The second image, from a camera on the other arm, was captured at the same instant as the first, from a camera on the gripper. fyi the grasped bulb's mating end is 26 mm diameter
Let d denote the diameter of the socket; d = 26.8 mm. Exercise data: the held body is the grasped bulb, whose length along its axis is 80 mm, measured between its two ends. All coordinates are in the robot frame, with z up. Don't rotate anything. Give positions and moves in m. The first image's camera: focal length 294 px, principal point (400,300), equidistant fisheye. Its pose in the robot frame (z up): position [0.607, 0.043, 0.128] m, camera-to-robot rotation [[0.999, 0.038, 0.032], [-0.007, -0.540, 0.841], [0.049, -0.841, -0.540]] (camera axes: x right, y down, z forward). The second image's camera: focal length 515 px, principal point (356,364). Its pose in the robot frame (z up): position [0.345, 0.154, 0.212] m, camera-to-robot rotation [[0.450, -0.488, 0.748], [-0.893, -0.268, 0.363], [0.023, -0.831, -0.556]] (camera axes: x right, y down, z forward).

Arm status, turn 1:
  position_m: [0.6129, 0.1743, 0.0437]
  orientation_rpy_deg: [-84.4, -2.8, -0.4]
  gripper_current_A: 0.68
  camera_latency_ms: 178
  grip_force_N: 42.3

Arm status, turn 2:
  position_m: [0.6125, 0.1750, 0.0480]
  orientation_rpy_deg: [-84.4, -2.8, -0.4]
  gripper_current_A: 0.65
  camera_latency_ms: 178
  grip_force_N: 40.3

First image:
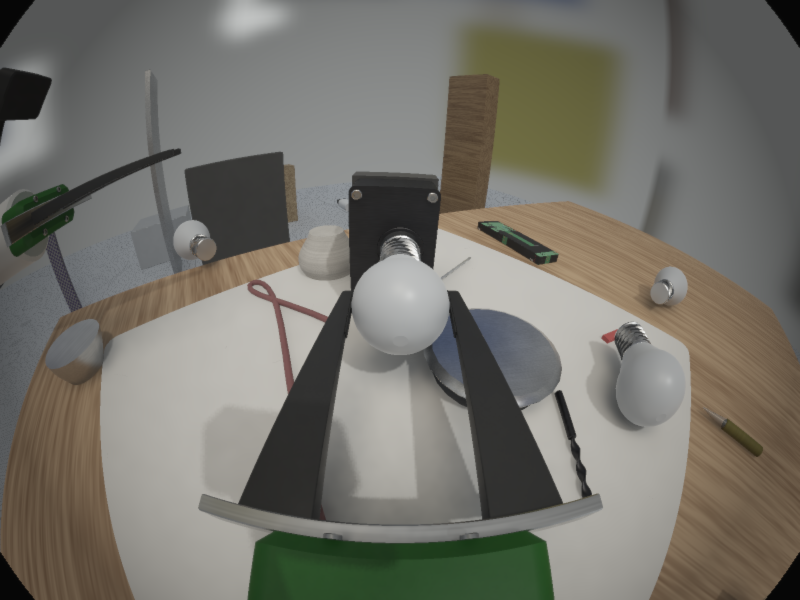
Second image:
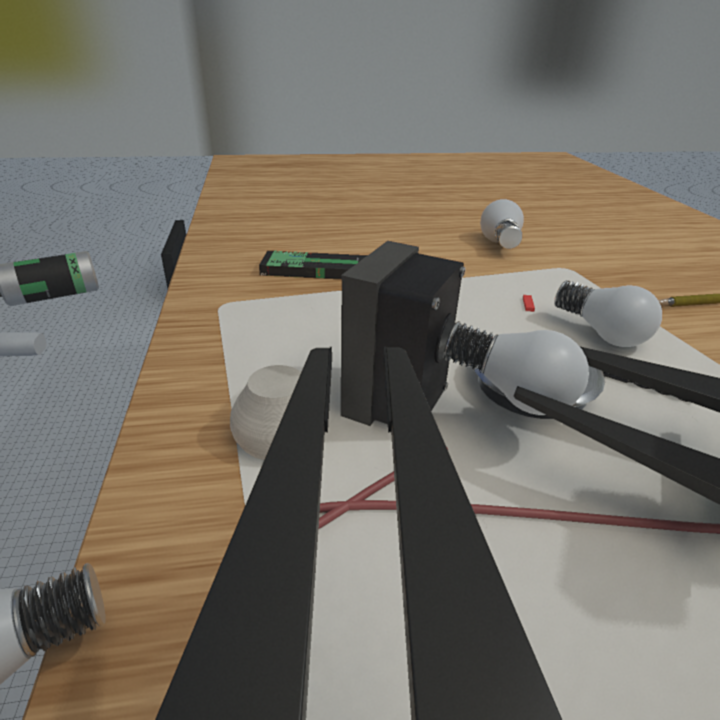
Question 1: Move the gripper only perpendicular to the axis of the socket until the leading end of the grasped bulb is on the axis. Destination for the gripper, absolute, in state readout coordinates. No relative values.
[0.6125, 0.1750, 0.0480]
